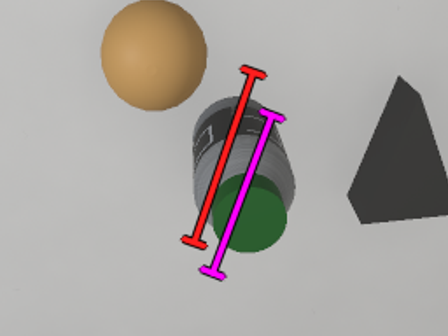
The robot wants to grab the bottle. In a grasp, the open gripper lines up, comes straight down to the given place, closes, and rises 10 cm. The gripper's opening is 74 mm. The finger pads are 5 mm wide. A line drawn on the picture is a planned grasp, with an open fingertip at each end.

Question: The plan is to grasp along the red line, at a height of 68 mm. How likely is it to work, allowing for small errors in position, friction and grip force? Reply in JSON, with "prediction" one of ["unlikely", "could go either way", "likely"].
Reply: {"prediction": "unlikely"}
